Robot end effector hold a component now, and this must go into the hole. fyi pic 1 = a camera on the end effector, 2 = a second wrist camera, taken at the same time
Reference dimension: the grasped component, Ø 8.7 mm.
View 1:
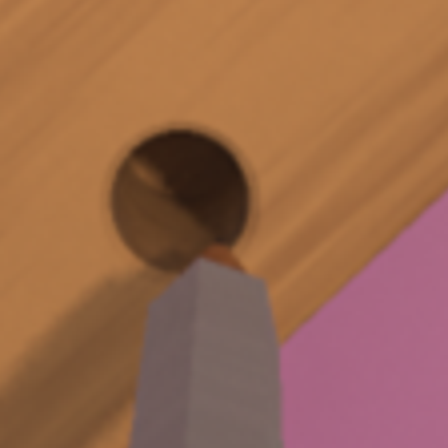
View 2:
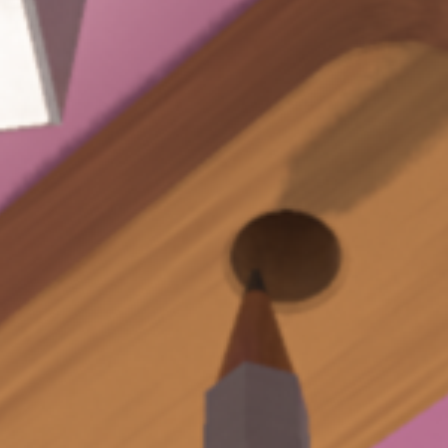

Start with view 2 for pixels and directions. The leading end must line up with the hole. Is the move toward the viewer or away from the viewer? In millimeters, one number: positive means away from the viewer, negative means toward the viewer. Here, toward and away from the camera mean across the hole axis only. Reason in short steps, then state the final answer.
View 2: leading end at x=255, y=272, hole at x=286, y=261
View 1: leading end at x=218, y=244, hole at x=180, y=203
Let g be the gap along the axis, d the offset away from view 2's camera, and s the offset to the right in view 2
s ≈ -2.8 mm
In view 2 it looks 0.9 mm out along the axis: 0.55 g + 0.84 d + 0.01 s = 0.9
In view 1 it looks 2.6 mm out along the axis: 0.23 g - 0.97 d + 0.05 s = 2.6
Solving: g = 4.4 mm, d = -1.8 mm
Final answer: 1.8
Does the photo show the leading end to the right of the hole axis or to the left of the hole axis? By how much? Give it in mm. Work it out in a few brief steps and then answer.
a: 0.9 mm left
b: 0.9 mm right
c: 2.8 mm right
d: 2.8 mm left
Leading end at x=255, y=272, hole at x=286, y=261
Gap along the axis ≈ 4.5 mm
Pushed straight in, it lands at x=255, y=245
Its miss has a component of 30.6 px to the left
Scale that way ≈ 11.02 px/mm
Offset = 30.6 / 11.02 = 2.8 mm
Final answer: d
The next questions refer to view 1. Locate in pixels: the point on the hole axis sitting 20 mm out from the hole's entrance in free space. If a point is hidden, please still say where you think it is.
x=176, y=280
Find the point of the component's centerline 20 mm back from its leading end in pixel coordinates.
x=214, y=331
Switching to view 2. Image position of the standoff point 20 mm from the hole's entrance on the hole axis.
x=287, y=395
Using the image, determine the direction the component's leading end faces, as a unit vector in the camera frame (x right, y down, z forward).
[-0.03, -0.50, 0.86]
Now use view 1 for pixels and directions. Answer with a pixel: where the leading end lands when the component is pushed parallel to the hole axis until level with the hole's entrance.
x=218, y=228
